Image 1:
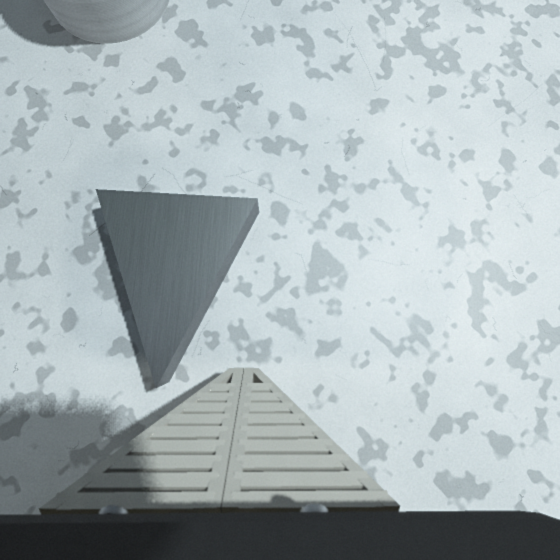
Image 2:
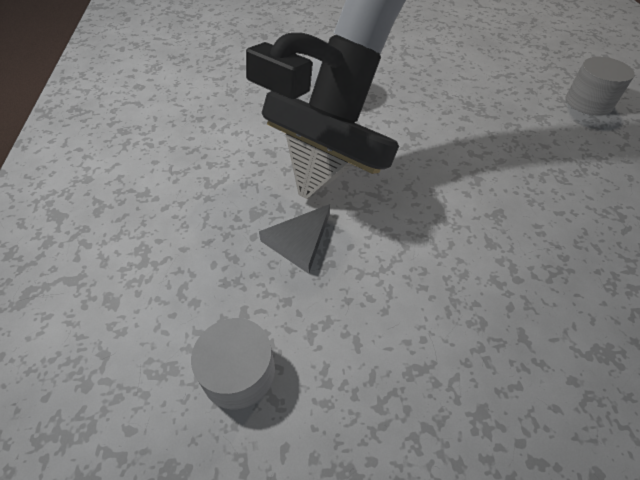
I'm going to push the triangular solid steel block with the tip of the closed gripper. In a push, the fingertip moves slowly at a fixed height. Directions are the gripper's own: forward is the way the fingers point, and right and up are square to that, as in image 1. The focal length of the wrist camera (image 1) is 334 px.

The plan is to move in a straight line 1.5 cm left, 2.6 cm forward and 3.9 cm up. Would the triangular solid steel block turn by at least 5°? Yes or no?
Yes

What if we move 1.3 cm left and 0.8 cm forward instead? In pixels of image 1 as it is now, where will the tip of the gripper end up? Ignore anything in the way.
(209, 359)

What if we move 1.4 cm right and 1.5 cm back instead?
(287, 406)

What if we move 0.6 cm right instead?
(262, 374)

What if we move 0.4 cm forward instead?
(245, 366)
